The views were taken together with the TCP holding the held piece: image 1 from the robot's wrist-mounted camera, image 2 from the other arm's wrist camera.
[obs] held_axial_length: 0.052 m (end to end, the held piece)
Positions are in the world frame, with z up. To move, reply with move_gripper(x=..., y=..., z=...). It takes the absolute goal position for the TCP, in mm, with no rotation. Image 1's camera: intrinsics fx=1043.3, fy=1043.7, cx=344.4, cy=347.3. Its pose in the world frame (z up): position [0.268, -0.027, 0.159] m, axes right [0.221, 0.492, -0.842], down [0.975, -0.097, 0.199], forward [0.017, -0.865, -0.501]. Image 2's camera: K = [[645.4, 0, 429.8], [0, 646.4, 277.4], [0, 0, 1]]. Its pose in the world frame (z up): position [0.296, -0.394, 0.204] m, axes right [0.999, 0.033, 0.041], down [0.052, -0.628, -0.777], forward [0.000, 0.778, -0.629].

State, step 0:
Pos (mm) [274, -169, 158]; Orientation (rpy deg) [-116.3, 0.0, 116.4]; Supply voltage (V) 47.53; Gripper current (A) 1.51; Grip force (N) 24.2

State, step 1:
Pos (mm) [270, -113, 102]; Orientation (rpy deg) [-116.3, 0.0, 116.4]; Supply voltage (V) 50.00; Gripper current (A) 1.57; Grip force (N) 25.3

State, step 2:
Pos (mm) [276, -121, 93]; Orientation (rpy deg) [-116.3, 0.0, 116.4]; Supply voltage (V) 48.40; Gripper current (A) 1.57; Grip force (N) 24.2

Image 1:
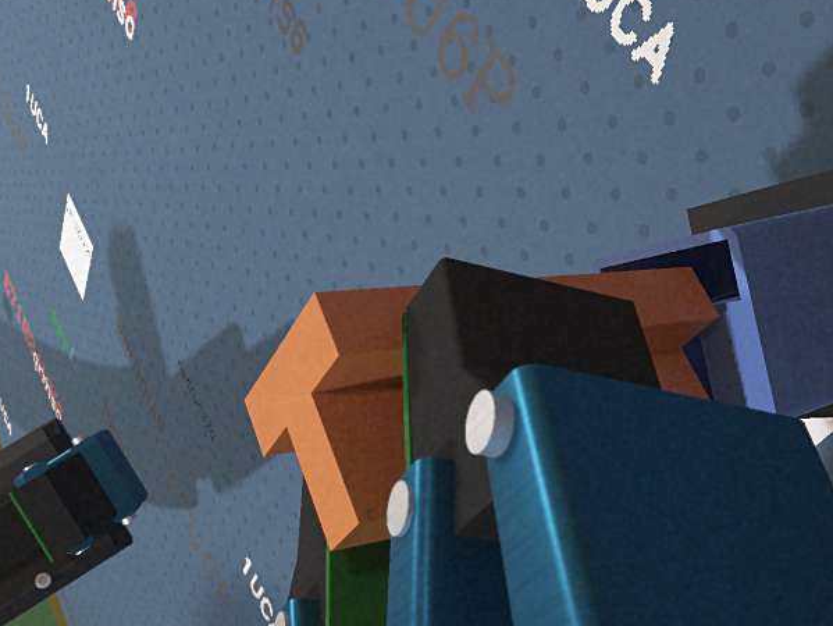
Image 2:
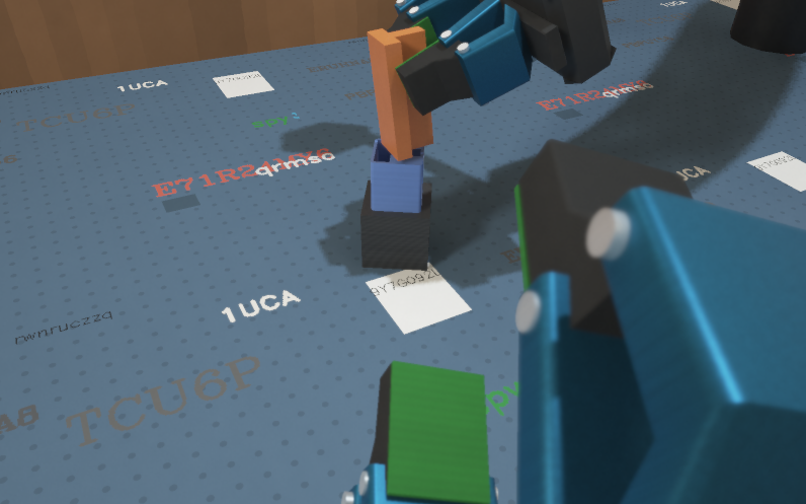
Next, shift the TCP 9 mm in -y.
move_gripper(x=276, y=-130, z=93)

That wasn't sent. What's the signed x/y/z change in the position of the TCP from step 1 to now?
[6, -8, -9]

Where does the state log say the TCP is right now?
[276, -121, 93]
